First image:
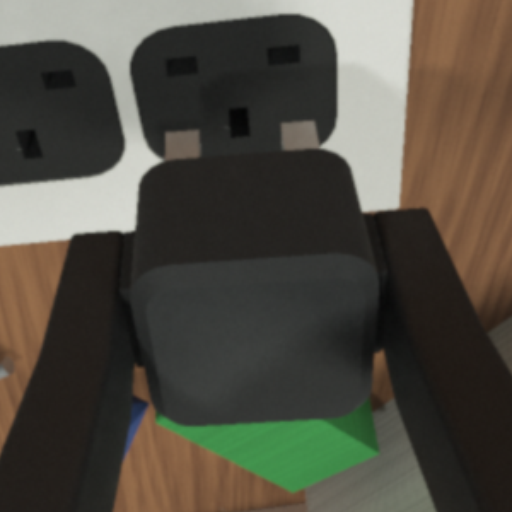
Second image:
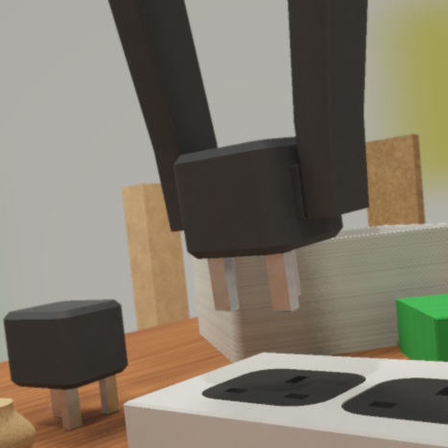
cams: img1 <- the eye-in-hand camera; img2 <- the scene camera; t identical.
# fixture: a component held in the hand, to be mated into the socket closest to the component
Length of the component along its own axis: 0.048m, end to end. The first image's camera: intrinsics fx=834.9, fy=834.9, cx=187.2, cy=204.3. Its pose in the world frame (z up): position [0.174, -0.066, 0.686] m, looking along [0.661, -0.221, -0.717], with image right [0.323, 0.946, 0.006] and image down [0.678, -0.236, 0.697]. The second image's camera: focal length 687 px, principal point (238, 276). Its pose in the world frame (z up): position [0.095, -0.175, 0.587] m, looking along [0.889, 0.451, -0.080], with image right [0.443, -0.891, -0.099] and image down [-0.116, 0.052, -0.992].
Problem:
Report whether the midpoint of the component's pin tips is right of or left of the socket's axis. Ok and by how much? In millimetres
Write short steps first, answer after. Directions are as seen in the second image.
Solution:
Tip at (274, 303), socket at (283, 385)
Gap along the axis ≈ 25.5 mm
Pushed straight in, it lands at (282, 385)
Its miss has a component of 0.7 px left
Scale that way ≈ 3.27 px/mm
Offset = 0.7 / 3.27 = 0.2 mm
So: 0.2 mm left

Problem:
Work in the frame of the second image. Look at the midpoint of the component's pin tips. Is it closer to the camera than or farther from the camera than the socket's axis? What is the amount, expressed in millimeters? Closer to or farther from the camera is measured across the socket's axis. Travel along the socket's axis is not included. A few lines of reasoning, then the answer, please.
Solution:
The second image: tip at (274, 303), socket at (283, 385)
The first image: tip at (242, 172), socket at (236, 96)
Let g be the gap along the axis, d the offset away from the second image's camera, and s the offset to the right in the second image
s ≈ -0.2 mm
In the second image it looks 24.7 mm out along the axis: 0.97 g + 0.24 d = 24.7
In the first image it looks 0.1 mm across the axis (right is positive): 0.6 d - 0.8 s = 0.1
Solving: g = 25.5 mm, d = -0.1 mm
So: 0.1 mm closer

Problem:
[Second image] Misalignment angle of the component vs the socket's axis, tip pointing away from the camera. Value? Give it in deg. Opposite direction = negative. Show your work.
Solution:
If it were straight, the component would be seen about 83° from end-on
It's seen about 79° from end-on
Its rear end leans 83 - 79 = 4° closer to the camera, so its tip points farther from the camera
So: 4

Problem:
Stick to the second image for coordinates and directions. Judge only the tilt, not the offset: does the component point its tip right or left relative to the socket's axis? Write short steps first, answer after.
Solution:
Tip at (274, 303)
30 mm back along its center line: (260, 204)
If it were straight, that would be at (265, 204)
The difference has a component of 4.8 px left
At about 3.36 px/mm, that's 4.8 / 3.36 = 1.4 mm
Its rear end leans asin(1.4 / 30) = 3° that way, so its tip points right
So: right

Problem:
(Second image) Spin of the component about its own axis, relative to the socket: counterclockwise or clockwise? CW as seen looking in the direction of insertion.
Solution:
clockwise

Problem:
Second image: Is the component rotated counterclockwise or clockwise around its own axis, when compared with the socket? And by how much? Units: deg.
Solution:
2 deg clockwise
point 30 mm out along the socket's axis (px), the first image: (243, 188)
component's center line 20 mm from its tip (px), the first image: (248, 239)
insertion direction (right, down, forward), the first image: [-0.01, -0.70, 0.72]
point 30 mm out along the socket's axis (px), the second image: (274, 288)
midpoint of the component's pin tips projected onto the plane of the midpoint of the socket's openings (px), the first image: (236, 95)

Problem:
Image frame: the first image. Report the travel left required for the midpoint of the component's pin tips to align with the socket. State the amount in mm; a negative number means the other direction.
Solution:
0.1
